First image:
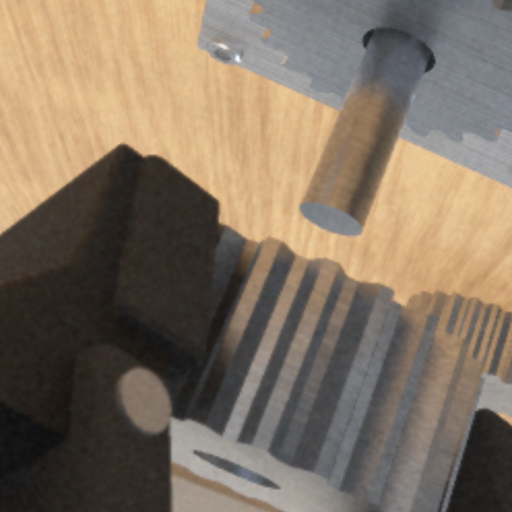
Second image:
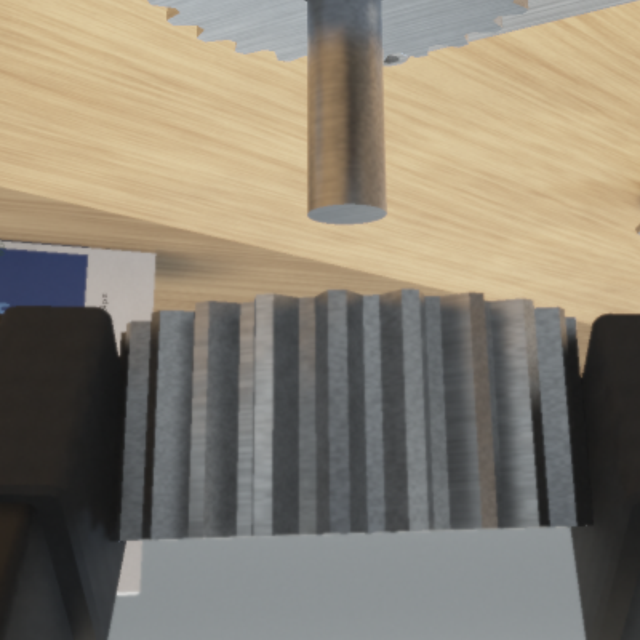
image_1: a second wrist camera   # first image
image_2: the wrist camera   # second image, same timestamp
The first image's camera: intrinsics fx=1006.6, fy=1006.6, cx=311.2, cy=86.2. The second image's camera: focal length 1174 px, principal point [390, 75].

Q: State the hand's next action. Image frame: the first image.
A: It's lined up and straight, so push it straight on.
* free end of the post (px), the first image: [330, 219]
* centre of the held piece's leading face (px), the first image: [299, 312]
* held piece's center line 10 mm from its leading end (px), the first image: [264, 400]
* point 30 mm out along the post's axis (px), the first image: [226, 478]
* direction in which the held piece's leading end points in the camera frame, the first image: [0.36, -0.82, 0.45]
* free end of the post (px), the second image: [347, 214]
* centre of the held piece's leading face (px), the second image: [350, 333]
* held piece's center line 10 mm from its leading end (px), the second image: [352, 445]
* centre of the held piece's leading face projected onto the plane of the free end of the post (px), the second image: [348, 212]
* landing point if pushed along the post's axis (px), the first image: [336, 220]

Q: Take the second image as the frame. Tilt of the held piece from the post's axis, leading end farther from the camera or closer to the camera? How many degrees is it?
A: 0°
